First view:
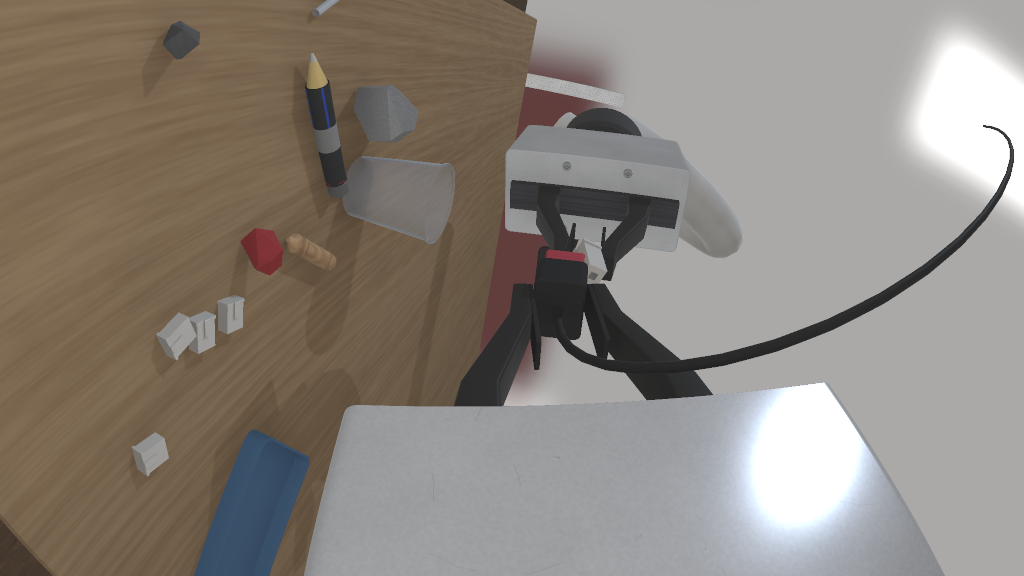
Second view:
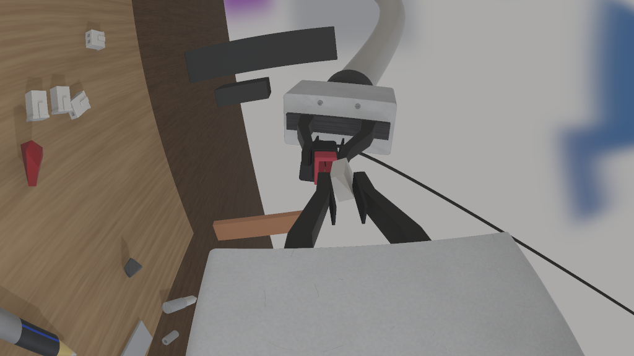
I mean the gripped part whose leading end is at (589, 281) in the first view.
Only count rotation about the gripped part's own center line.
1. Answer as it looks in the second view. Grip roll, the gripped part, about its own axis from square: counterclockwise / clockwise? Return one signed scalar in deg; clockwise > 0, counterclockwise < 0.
-25
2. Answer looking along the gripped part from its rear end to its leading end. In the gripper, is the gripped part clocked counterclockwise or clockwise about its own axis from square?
Counterclockwise
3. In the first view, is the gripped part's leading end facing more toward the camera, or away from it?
Toward
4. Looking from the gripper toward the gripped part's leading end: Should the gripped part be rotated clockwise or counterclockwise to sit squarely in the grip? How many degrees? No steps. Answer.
Clockwise, 25°
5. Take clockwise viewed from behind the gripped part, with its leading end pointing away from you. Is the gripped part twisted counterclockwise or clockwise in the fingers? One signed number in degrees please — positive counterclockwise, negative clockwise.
25
